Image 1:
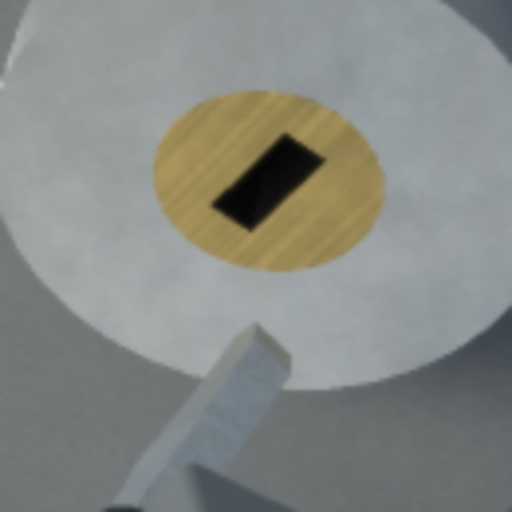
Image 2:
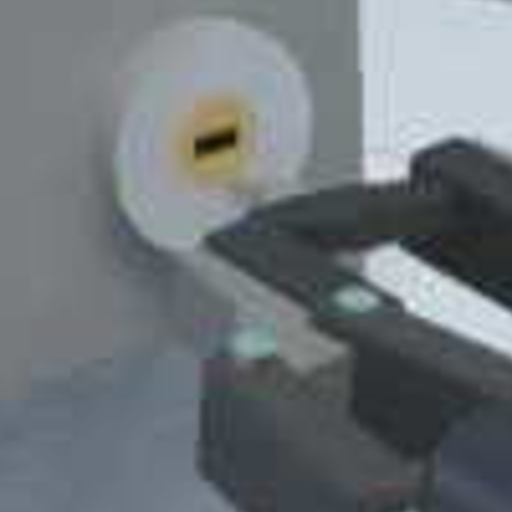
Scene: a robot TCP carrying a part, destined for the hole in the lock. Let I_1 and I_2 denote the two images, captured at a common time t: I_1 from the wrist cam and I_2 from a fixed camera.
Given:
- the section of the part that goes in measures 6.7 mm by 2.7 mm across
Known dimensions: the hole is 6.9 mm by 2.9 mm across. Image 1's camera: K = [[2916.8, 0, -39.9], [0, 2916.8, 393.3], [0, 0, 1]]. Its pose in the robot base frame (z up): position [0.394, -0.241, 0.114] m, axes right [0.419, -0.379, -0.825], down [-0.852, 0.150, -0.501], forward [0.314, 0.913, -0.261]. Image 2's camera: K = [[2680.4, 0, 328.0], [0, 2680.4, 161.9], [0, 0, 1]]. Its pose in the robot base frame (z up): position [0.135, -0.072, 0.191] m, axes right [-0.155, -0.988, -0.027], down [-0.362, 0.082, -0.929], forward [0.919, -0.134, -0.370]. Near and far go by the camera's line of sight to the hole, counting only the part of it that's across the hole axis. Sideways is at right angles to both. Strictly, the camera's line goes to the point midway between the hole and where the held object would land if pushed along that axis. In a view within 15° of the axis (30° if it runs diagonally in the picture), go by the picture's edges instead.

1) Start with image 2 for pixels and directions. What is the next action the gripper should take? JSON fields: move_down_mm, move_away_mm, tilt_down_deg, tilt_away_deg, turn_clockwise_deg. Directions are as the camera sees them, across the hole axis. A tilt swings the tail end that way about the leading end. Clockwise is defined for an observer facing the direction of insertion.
{"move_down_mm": -4.2, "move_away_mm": 0.5, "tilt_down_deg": 4, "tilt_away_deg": 19, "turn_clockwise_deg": -1}
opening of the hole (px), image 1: [267, 182]
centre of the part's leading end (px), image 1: [263, 346]
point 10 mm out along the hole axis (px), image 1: [245, 304]
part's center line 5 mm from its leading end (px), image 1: [221, 405]
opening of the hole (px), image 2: [216, 142]
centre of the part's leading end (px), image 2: [237, 188]
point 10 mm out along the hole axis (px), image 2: [260, 163]
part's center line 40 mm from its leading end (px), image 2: [361, 221]
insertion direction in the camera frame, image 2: [-0.60, -0.28, 0.75]
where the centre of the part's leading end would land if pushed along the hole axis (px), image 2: [199, 169]
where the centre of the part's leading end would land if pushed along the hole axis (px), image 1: [282, 241]
